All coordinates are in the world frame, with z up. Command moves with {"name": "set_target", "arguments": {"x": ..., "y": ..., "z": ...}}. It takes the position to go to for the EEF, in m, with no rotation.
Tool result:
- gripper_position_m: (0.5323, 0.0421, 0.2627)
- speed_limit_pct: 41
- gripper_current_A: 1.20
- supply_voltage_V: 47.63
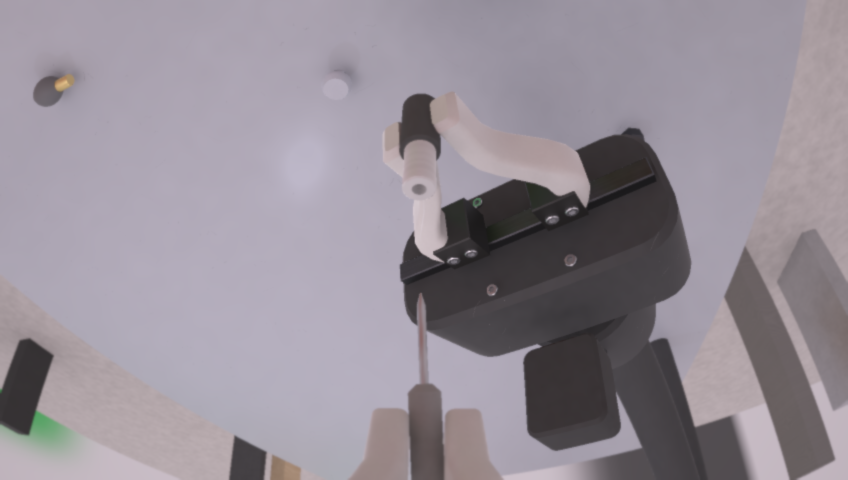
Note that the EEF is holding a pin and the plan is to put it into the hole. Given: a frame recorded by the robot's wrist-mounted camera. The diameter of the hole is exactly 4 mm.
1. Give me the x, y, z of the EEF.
(0.5323, 0.0421, 0.2627)
